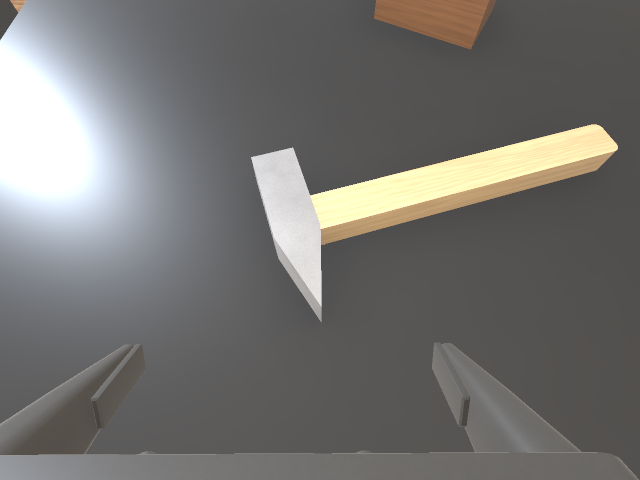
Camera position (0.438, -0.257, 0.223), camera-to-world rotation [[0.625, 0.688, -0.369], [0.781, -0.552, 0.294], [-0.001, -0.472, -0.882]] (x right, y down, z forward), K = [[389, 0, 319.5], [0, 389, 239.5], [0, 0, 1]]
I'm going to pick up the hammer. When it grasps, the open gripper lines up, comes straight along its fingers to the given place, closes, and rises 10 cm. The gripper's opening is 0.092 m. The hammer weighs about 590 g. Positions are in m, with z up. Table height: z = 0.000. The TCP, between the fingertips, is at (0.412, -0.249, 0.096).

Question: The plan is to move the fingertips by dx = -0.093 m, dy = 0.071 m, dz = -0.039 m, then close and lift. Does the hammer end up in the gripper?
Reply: No.

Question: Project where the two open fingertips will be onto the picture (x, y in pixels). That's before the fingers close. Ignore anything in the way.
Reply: (213, 153) and (380, 152)

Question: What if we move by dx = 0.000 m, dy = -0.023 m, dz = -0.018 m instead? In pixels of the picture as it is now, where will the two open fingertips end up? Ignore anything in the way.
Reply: (104, 409) and (373, 408)

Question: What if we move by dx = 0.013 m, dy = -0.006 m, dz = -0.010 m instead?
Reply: (157, 407) and (441, 406)

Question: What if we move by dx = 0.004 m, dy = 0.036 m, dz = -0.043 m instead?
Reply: (262, 331) and (471, 330)

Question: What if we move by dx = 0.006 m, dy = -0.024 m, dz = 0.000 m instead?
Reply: (79, 425) and (391, 423)

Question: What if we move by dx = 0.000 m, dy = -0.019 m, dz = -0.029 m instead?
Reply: (129, 405) and (377, 403)

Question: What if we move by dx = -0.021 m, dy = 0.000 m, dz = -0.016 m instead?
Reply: (135, 320) and (380, 318)

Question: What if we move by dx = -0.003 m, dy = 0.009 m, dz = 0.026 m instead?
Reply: (130, 307) and (470, 306)
